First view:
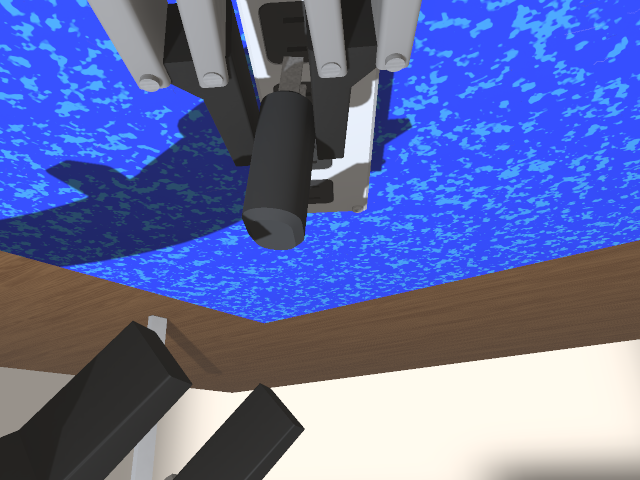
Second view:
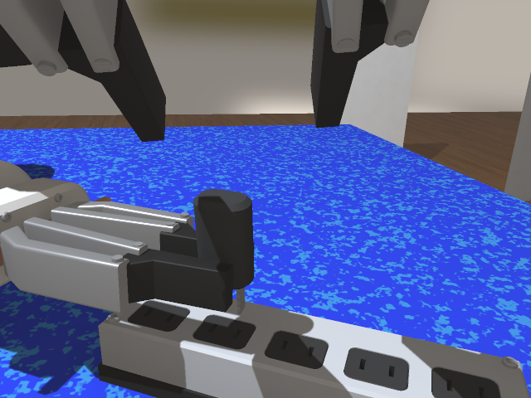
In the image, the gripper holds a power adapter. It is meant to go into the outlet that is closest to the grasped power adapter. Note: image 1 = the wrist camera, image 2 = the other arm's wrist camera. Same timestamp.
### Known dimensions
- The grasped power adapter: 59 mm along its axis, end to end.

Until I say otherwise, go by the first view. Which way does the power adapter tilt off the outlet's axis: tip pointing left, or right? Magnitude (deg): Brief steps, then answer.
Tip at (295, 71)
50 mm back along its center line: (277, 207)
If it were straight, that would be at (297, 207)
The difference has a component of 20.3 px left
At about 3.49 px/mm, that's 20.3 / 3.49 = 5.8 mm
Its rear end leans asin(5.8 / 50) = 7° that way, so its tip points right
=> 7° right
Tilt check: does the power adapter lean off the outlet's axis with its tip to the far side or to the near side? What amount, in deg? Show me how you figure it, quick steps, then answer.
Tip at (295, 71)
50 mm back along its center line: (277, 207)
If it were straight, that would be at (297, 207)
The difference has a component of 0.1 px to the far side
At about 1.59 px/mm, that's 0.1 / 1.59 = 0.1 mm
Its rear end leans asin(0.1 / 50) = 0° that way
=> 0°
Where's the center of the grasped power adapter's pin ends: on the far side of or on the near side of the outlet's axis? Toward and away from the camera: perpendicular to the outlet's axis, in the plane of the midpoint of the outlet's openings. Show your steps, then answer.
The first view: tip at (295, 71), outlet at (294, 35)
The second view: tip at (229, 307), outlet at (224, 330)
Let g be the gap along the axis, d the offset away from the first view's camera, and s the offset to the right in the first view
s ≈ 0.0 mm
In the first view it looks 11.2 mm out along the axis: 0.7 g + 0.72 d = 11.2
In the second view it looks 10.5 mm out along the axis: 0.81 g - 0.28 d + 0.52 s = 10.5
Solving: g = 13.7 mm, d = 2.2 mm
=> Far side
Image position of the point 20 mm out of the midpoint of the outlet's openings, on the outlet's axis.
(295, 82)
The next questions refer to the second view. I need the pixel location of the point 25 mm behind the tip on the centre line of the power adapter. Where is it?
(226, 264)
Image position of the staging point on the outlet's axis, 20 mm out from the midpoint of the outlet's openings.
(224, 295)
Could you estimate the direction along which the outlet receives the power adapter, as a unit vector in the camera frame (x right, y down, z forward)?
[-0.03, 0.94, 0.34]
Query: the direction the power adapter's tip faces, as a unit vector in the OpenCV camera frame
[0.01, 0.90, 0.44]
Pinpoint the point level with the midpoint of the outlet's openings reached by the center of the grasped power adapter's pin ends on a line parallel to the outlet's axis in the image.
(228, 332)
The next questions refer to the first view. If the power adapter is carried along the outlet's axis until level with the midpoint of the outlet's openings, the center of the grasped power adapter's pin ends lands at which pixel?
(295, 40)
